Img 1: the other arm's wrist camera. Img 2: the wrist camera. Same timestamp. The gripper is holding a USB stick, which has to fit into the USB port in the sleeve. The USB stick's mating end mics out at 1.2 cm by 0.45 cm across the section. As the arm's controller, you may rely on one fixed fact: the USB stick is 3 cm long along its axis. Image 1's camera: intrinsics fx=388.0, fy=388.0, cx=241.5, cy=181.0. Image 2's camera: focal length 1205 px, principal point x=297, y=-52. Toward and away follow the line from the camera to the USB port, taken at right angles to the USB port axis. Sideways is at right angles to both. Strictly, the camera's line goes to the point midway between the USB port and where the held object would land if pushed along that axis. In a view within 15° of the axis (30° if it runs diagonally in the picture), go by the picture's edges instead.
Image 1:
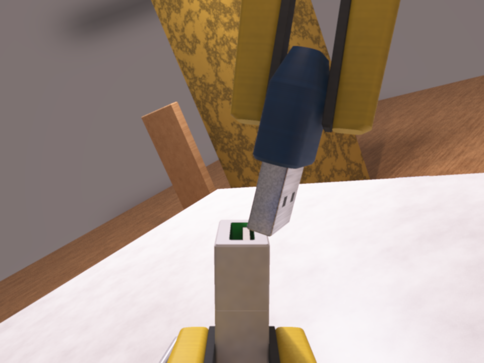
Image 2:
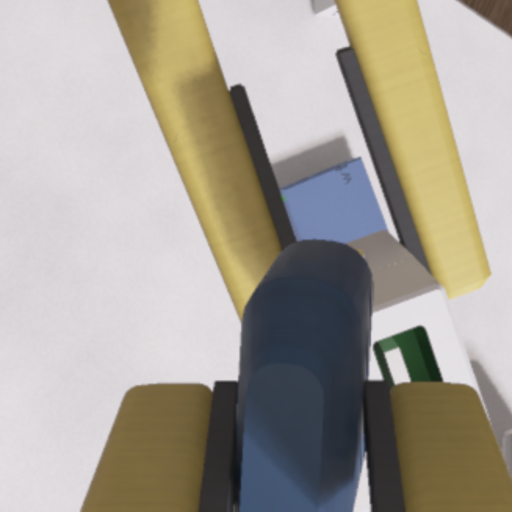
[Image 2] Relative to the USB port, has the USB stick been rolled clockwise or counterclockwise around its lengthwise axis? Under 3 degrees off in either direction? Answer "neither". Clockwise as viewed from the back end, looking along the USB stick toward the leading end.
Clockwise

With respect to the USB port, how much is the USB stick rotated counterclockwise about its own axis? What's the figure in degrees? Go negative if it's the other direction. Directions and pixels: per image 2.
-22
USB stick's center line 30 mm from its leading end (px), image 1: x=311, y=54
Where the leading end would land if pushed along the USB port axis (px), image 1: x=268, y=247
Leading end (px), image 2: x=334, y=318

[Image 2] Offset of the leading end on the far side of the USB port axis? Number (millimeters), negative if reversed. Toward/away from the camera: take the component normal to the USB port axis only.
-11.0

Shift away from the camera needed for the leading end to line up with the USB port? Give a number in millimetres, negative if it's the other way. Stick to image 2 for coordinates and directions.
11.0
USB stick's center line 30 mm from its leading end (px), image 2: x=281, y=458

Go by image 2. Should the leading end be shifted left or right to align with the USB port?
Right

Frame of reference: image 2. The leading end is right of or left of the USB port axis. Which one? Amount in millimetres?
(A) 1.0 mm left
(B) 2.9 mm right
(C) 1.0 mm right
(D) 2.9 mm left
D
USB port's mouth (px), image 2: x=420, y=402
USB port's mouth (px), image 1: x=241, y=230

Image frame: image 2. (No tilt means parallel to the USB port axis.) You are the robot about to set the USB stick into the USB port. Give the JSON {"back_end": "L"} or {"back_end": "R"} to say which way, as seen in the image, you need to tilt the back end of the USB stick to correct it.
{"back_end": "R"}
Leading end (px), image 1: x=269, y=225
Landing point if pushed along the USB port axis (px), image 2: x=329, y=308
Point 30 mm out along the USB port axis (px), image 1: x=241, y=81
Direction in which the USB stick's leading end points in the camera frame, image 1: [-0.22, 0.96, 0.19]

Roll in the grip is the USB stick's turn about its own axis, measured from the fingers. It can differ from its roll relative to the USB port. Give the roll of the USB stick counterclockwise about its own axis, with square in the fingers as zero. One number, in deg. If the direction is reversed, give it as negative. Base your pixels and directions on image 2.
-3
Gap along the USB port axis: 4.0 mm
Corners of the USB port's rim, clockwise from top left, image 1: x=230, y=222, x=253, y=222, x=255, y=240, x=228, y=240

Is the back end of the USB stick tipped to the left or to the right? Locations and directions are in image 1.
right
